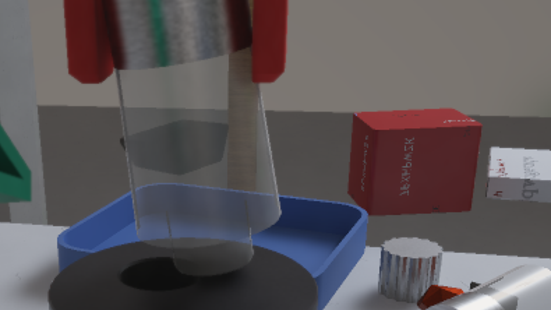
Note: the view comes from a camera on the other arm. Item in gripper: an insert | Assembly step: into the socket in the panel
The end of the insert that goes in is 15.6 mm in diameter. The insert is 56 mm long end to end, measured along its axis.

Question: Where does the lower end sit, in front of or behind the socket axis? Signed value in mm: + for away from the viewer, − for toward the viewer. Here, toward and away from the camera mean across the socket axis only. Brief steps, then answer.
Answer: Lower end at (214, 261), socket at (160, 273)
Gap along the axis ≈ 1.2 mm
Pushed straight in, it lands at (214, 267)
Its miss has a component of 5.4 px away from the viewer
Scale that way ≈ 1.97 px/mm
Offset = 5.4 / 1.97 = 2.7 mm
So: 2.7

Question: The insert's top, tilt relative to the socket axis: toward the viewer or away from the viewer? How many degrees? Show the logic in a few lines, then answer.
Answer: If it were straight, the insert would be seen about 68° from end-on
It's seen about 70° from end-on
Its top leans 70 - 68 = 2° away from the viewer, so its lower end points toward the viewer
So: Away, 2°

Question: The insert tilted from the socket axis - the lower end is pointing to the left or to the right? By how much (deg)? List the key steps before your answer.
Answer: Lower end at (214, 261)
30 mm back along its center line: (191, 109)
If it were straight, that would be at (214, 108)
The difference has a component of 22.7 px to the left
At about 5.48 px/mm, that's 22.7 / 5.48 = 4.1 mm
Its top leans asin(4.1 / 30) = 8° that way, so its lower end points to the right
So: Right, 8°

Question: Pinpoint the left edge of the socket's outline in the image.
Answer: (119, 273)

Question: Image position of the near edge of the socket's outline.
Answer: (159, 289)

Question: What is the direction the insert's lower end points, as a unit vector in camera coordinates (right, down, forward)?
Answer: [0.17, 0.91, 0.37]

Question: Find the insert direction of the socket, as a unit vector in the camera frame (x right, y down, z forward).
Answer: [0.04, 0.91, 0.42]
